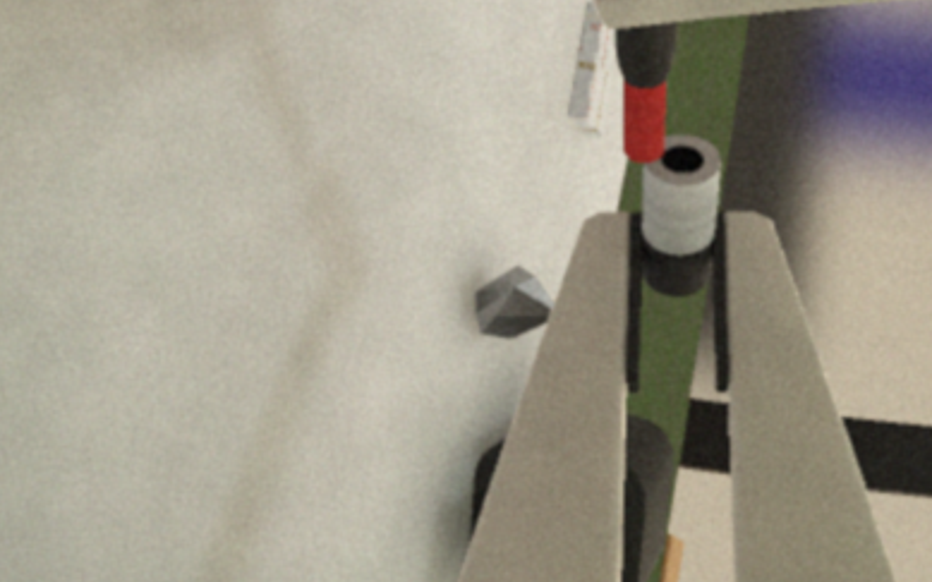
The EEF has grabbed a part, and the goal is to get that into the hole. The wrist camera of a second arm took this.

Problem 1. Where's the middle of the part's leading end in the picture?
[643, 150]
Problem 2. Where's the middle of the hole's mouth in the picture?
[682, 159]
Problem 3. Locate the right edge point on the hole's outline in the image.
[704, 160]
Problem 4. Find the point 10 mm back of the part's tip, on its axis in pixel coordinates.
[644, 90]
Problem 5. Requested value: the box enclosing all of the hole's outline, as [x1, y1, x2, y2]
[660, 145, 704, 174]
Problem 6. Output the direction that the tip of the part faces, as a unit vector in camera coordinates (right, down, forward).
[-0.03, 0.73, 0.68]
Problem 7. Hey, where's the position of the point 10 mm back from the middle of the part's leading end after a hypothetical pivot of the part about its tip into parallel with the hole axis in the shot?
[645, 90]
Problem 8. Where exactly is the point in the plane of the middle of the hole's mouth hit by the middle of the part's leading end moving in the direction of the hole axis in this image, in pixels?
[643, 163]
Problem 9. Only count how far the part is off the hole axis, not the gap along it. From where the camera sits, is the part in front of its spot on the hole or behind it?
in front
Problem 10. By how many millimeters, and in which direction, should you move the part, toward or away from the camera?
1.2 mm away from the camera
